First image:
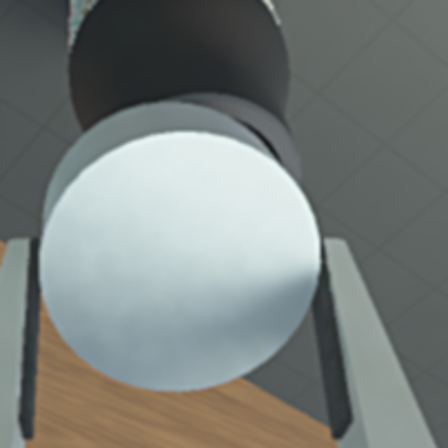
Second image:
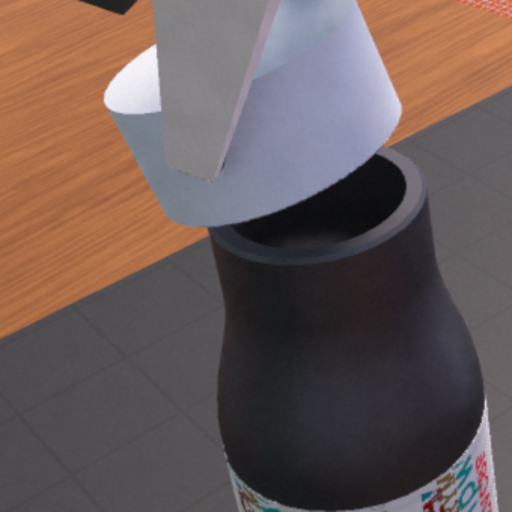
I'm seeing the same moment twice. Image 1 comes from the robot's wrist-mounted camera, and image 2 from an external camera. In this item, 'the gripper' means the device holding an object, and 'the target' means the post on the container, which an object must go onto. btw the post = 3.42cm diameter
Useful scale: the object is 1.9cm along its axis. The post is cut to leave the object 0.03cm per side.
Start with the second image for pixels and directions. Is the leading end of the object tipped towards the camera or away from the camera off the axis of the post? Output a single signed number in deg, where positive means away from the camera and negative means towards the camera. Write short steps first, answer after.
If it were straight, the object would be seen about 59° from end-on
It's seen about 68° from end-on
Its back end leans 68 - 59 = 9° away from the camera, so its leading end points towards the camera
So: -9

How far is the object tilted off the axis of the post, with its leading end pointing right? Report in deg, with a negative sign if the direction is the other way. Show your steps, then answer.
Leading end at (283, 153)
10 mm back along its center line: (254, 95)
If it were straight, that would be at (271, 94)
The difference has a component of 17.0 px left
At about 7.11 px/mm, that's 17.0 / 7.11 = 2.4 mm
Its back end leans asin(2.4 / 10) = 14° that way, so its leading end points right
So: 14

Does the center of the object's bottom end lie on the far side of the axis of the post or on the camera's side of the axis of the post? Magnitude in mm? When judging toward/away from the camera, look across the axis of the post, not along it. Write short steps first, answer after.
The second image: leading end at (283, 153), post at (316, 195)
The first image: leading end at (165, 221), post at (198, 187)
Let g be the gap along the axis, d the offset away from the second image's camera, and s the offset to the right in the second image
s ≈ -3.8 mm
In the second image it looks 6.9 mm out along the axis: 0.84 g + 0.54 d + 0.01 s = 6.9
In the first image it looks -5.9 mm across the axis (right is positive): 0.98 d + 0.21 s = -5.9
Solving: g = 11.6 mm, d = -5.2 mm
So: camera's side, 5.2 mm
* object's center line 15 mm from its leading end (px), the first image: (177, 258)
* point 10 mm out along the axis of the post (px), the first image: (205, 222)
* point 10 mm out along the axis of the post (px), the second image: (307, 140)
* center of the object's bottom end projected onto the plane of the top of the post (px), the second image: (295, 218)
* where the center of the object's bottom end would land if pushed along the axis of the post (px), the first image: (160, 181)

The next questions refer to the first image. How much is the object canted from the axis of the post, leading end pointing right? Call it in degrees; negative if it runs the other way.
-4

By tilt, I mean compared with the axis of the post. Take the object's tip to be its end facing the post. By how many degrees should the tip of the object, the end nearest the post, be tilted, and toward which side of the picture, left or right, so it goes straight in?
4° to the right
